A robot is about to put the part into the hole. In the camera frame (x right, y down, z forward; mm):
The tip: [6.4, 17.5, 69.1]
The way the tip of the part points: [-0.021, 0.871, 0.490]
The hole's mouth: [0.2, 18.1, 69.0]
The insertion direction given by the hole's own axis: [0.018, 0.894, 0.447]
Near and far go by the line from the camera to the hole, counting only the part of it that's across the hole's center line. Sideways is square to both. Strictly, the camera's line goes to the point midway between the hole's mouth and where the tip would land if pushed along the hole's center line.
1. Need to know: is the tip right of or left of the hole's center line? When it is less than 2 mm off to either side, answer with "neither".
right

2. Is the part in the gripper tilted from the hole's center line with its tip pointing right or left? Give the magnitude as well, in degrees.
left, 2°

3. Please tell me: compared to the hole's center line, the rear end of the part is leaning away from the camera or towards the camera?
towards
